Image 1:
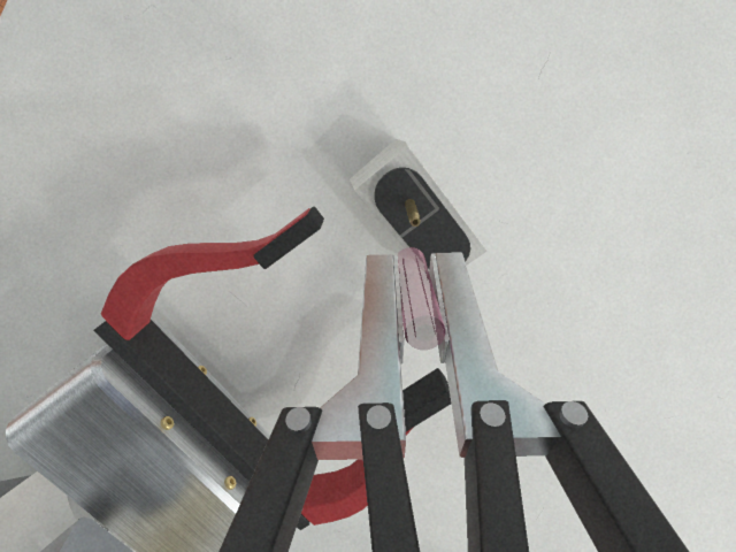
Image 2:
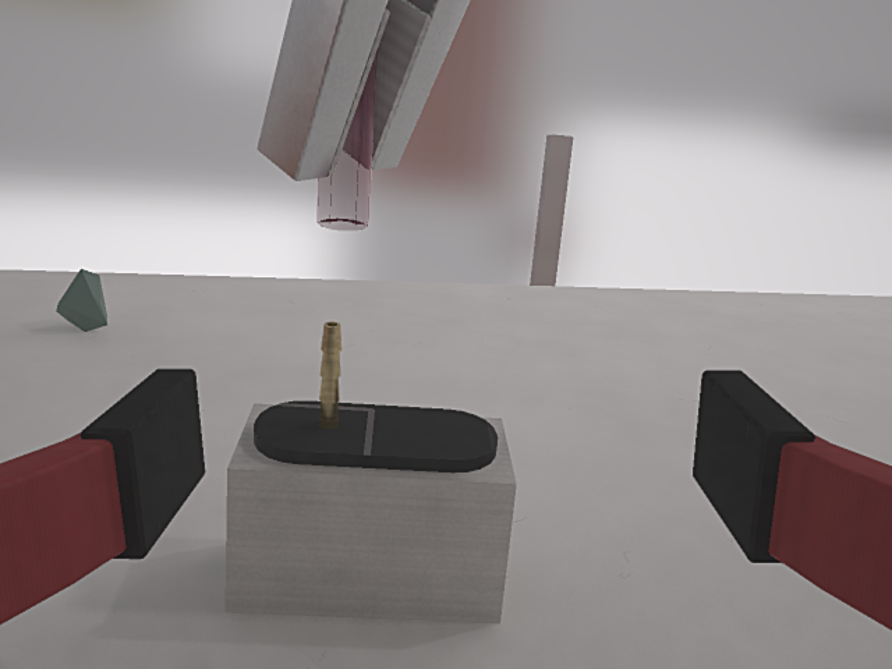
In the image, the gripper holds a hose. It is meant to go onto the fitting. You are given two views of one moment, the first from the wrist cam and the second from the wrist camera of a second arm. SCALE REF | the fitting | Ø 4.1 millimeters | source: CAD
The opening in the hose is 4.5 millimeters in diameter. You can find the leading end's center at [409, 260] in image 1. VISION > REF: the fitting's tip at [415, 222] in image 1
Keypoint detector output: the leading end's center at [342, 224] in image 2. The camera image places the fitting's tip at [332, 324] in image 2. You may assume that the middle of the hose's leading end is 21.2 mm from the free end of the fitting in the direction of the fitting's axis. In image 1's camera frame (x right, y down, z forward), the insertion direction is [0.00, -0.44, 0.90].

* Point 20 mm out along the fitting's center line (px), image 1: [421, 244]
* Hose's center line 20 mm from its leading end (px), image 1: [416, 292]
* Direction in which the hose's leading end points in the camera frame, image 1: [0.00, -0.44, 0.90]
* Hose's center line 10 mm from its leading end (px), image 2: [345, 166]
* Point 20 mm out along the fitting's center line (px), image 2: [336, 222]
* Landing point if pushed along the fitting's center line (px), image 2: [338, 336]
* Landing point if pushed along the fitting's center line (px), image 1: [404, 236]
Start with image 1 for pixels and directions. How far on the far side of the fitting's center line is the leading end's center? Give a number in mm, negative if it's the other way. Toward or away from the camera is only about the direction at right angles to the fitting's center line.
3.8
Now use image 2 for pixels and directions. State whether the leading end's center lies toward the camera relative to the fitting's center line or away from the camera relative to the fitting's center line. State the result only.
Toward
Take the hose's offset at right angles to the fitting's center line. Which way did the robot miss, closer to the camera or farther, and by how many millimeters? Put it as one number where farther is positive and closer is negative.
-5.9 mm
